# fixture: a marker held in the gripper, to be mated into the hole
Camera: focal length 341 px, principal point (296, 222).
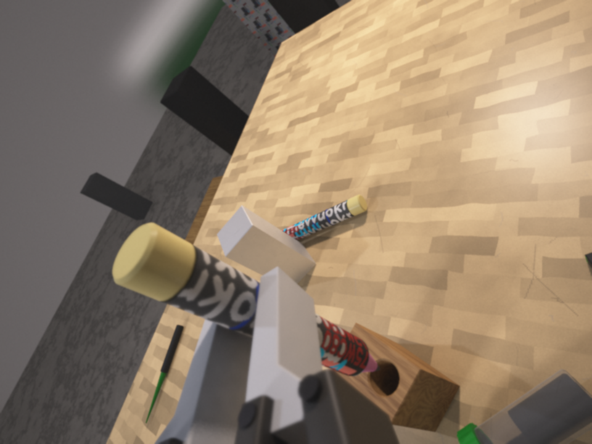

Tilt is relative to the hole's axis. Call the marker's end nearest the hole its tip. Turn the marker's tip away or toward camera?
toward
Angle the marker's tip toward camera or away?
toward
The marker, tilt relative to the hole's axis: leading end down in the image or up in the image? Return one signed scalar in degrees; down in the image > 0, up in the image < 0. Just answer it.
+3
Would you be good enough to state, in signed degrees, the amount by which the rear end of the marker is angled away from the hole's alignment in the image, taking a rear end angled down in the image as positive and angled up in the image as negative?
-3°
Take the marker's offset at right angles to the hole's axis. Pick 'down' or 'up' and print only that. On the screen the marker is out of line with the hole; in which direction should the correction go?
down
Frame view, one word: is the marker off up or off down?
up
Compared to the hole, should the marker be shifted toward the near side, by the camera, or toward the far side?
Toward the far side, 7.3 mm.
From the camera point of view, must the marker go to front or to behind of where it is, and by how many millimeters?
To behind, 7.3 mm
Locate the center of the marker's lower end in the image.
(378, 368)
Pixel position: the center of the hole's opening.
(383, 377)
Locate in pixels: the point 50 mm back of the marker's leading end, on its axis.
(321, 341)
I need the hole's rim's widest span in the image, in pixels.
36 px
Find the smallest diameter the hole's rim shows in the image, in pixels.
30 px
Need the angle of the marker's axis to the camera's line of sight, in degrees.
28 degrees
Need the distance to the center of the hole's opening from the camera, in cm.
20.6 cm
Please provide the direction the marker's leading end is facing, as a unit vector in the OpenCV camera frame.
[0.60, 0.49, 0.63]
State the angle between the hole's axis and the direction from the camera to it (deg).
29 degrees
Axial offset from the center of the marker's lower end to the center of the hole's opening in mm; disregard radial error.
19.3 mm
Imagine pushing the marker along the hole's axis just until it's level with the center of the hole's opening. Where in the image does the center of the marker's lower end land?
(397, 375)
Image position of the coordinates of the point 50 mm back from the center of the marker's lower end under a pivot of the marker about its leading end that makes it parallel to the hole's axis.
(315, 345)
